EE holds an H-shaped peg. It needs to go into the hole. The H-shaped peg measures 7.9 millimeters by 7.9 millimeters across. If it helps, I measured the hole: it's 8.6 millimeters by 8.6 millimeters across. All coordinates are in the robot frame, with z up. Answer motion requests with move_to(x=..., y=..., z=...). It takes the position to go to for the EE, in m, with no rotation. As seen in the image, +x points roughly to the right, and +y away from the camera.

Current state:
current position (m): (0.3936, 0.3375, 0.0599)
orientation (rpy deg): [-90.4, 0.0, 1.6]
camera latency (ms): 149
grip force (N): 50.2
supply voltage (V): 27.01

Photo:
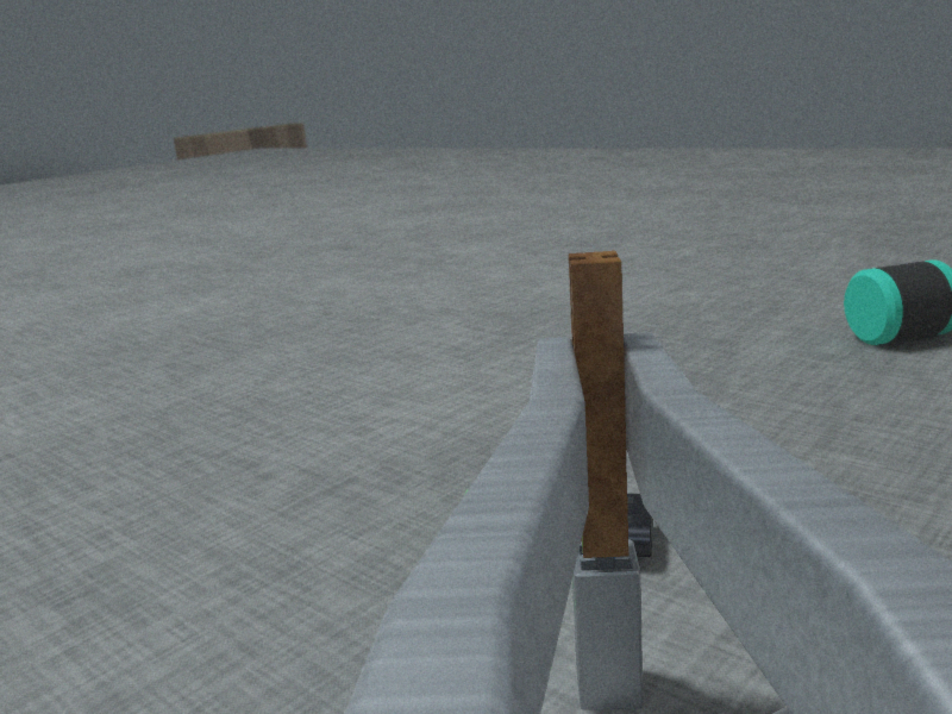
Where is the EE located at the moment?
(0.3936, 0.3375, 0.0599)
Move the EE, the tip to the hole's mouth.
move_to(x=0.3936, y=0.3374, z=0.0579)
